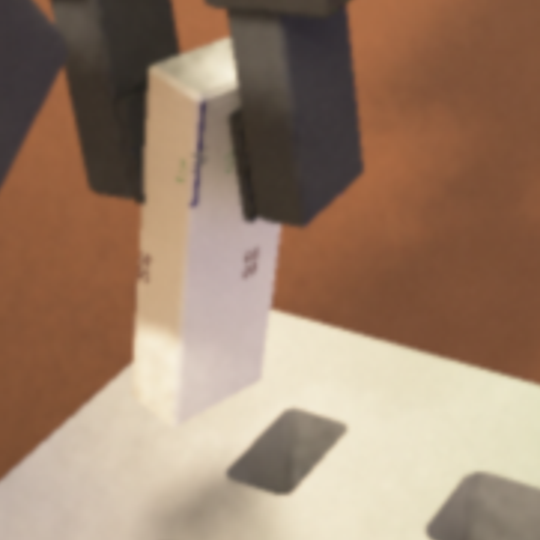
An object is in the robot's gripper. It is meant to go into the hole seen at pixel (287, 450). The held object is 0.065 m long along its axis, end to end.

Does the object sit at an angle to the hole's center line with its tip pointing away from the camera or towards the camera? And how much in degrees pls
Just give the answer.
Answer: 5 deg away
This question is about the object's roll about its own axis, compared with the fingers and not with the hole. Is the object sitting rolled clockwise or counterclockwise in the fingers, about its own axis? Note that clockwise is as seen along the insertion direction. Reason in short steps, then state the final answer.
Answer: Across its tip, its midline runs from x=178, y=374 to x=216, y=403
Square in the fingers, that would run from x=173, y=378 to x=221, y=400
So it's rolled about 15° clockwise
Answer: Clockwise
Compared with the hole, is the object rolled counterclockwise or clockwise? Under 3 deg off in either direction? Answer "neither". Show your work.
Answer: Across its tip, its midline runs from x=178, y=374 to x=216, y=403
Matched to the hole, that would run from x=173, y=378 to x=221, y=400
So it's rolled about 15° clockwise
Answer: Clockwise
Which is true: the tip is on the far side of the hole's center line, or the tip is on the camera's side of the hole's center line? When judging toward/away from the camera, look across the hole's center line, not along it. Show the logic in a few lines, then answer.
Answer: Tip at x=197, y=389, hole at x=287, y=450
Gap along the axis ≈ 12.5 mm
Pushed straight in, it lands at x=202, y=444
Its miss has a component of 11.3 px away from the camera
Scale that way ≈ 3.35 px/mm
Offset = 11.3 / 3.35 = 3.4 mm
Answer: Far side
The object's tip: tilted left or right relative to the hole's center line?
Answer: Left
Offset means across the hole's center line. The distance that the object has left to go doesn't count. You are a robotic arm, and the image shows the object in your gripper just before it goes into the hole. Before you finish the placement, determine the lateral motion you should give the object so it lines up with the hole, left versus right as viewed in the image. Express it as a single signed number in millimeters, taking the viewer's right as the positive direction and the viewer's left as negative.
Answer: +15.4 mm
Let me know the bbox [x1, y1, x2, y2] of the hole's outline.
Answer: [220, 405, 352, 499]
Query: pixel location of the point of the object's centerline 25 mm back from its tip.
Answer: x=207, y=275
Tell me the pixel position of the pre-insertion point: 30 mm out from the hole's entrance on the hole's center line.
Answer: x=281, y=310
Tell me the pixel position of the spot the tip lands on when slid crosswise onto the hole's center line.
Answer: x=285, y=394
